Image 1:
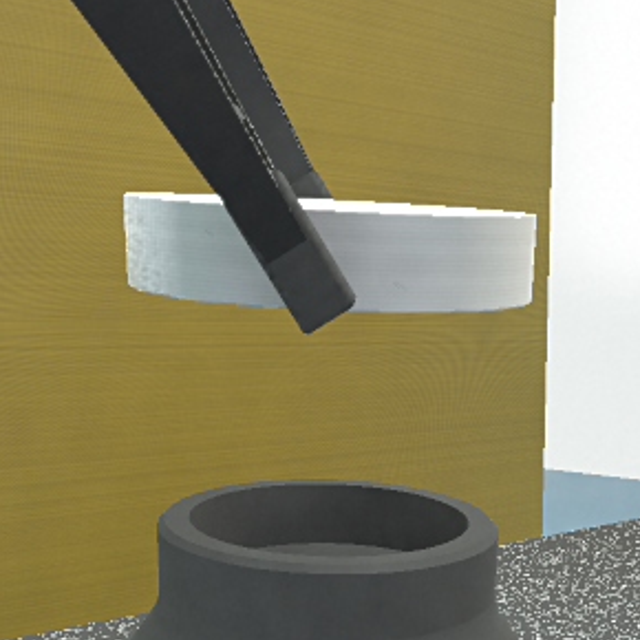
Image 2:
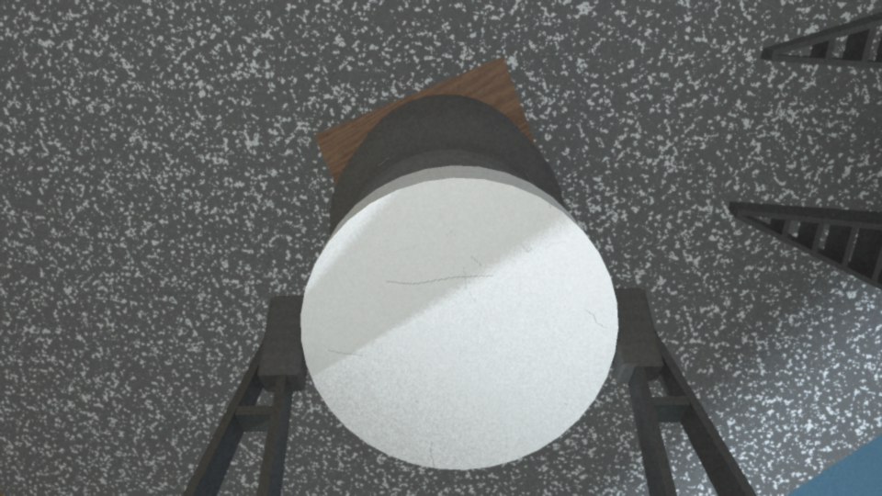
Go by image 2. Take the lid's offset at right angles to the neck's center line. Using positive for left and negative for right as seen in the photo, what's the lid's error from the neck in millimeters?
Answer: -1 mm
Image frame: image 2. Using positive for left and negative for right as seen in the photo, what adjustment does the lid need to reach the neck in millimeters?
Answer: +1 mm
